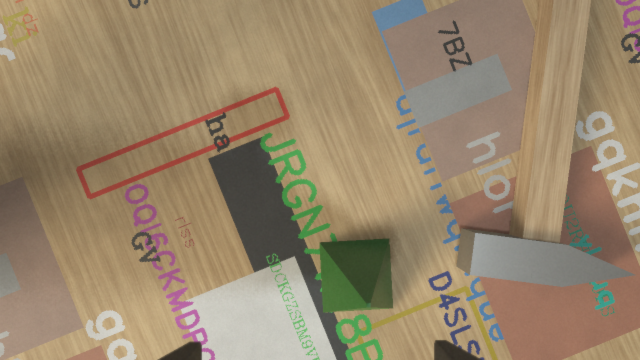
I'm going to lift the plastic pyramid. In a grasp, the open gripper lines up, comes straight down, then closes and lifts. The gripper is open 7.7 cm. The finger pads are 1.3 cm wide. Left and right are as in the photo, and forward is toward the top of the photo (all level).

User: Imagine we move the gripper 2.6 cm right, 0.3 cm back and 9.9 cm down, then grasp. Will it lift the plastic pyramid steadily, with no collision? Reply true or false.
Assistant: true

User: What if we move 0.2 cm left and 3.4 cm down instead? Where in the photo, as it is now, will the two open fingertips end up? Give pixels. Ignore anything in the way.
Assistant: (220, 325) and (407, 324)

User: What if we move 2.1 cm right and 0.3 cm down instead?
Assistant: (265, 356) and (493, 355)

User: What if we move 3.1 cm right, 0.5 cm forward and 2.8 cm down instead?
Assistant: (300, 318) and (493, 317)
